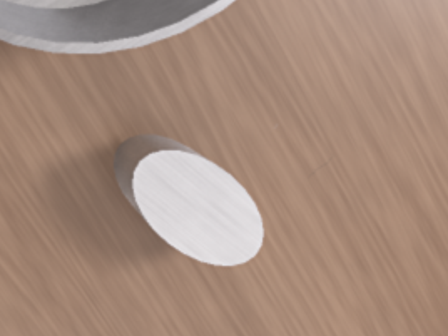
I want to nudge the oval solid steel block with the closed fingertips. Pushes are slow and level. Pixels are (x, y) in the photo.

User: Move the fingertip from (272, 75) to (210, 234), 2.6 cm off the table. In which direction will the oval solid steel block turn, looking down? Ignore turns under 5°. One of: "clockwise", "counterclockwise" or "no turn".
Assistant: clockwise
